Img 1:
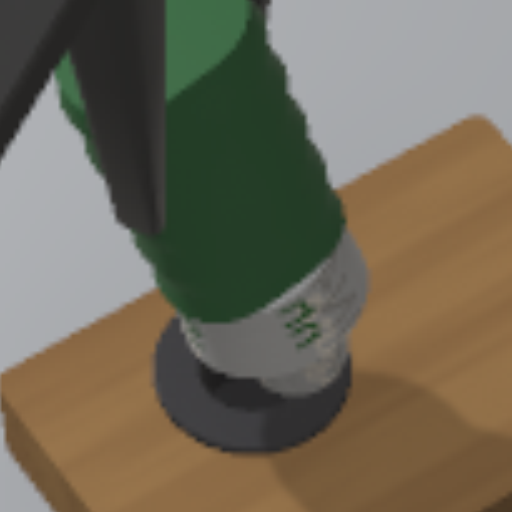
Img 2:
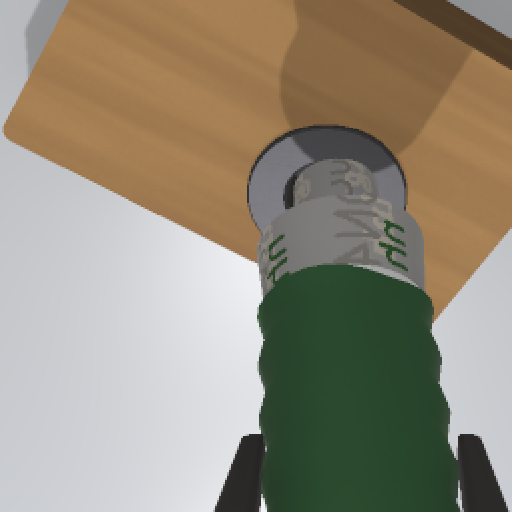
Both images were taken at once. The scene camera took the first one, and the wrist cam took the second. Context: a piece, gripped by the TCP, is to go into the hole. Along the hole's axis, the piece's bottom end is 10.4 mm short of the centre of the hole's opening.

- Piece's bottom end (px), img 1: [302, 356]
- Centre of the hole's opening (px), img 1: [252, 365]
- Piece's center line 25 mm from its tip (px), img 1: [253, 252]
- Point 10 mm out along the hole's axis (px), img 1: [252, 327]
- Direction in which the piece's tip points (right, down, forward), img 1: [0.29, 0.40, 0.87]
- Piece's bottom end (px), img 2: [335, 186]
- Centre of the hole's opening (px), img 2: [327, 198]
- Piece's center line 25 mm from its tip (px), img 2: [345, 302]
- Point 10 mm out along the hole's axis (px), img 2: [325, 228]
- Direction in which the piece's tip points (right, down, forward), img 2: [-0.08, -0.70, 0.71]
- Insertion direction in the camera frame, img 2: [0.00, -0.47, 0.88]
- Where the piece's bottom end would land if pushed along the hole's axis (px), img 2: [336, 157]
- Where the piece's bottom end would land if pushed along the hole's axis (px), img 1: [301, 395]
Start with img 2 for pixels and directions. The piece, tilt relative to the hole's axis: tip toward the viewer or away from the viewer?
Toward
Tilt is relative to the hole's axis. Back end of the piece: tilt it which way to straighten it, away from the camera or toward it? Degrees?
Toward the camera, 17°
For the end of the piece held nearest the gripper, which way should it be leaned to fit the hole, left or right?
left
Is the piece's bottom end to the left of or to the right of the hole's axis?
Right
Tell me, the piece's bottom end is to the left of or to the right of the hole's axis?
Right
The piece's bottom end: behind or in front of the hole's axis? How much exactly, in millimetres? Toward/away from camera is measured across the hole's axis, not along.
In front, 9 mm
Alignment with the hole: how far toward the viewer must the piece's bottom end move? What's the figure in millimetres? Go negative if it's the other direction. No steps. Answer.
-9
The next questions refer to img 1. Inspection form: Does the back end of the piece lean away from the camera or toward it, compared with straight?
The back end leans 2° away from the camera.
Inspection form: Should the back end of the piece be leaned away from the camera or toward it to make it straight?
The back end should be leaned 2° toward the camera.
